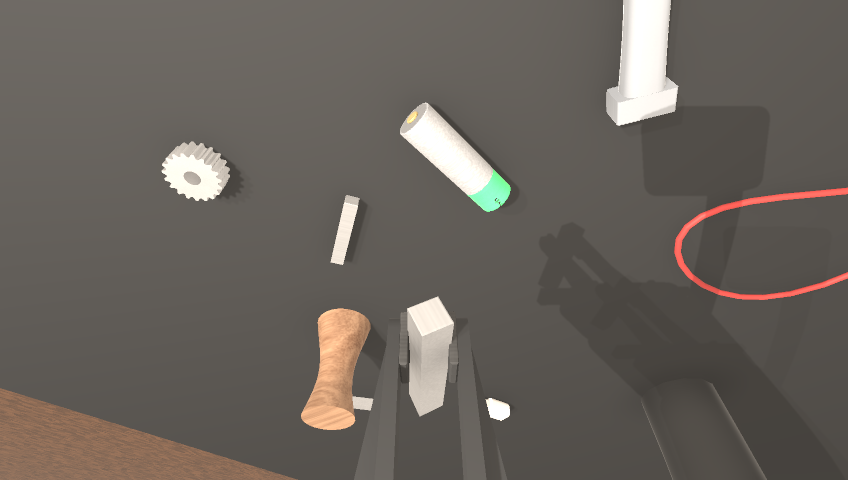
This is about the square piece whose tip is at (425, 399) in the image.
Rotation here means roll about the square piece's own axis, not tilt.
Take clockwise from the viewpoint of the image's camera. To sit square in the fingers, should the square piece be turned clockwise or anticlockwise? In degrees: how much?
Clockwise, 25°

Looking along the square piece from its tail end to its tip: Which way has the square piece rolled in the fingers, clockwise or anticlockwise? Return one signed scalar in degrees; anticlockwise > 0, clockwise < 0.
25

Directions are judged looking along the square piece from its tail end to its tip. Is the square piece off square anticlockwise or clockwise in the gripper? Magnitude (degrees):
Anticlockwise, 25°
